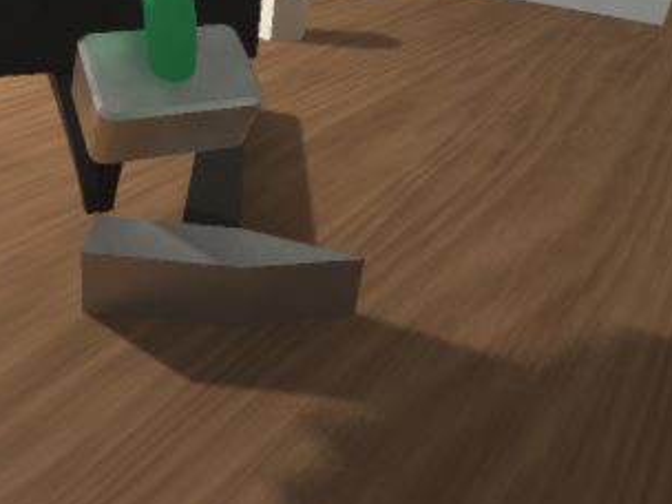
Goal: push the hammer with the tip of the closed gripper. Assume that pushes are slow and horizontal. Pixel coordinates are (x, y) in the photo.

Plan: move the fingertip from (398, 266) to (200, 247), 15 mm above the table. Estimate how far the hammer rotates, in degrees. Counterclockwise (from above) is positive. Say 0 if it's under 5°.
0
